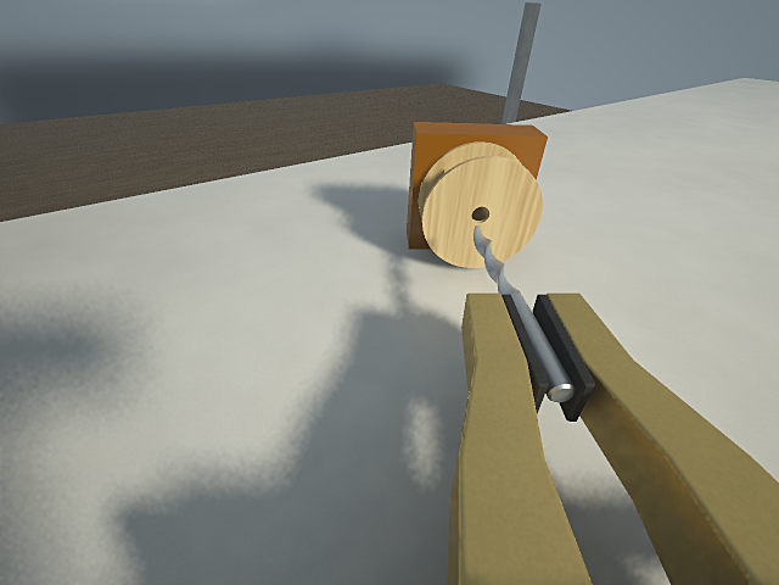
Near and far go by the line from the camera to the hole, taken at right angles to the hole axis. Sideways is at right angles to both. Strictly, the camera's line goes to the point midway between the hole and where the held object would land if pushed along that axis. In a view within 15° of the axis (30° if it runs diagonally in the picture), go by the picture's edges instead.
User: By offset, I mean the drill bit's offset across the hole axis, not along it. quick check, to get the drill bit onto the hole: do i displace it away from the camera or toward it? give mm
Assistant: away from the camera, 3 mm
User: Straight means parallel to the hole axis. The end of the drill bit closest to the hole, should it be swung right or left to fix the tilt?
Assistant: It should be swung right.
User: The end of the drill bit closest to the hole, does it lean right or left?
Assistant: It leans left.
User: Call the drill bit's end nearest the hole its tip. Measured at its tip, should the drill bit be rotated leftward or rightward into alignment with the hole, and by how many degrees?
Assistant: Rightward, 2°
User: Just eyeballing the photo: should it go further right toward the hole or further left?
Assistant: It should go further right.
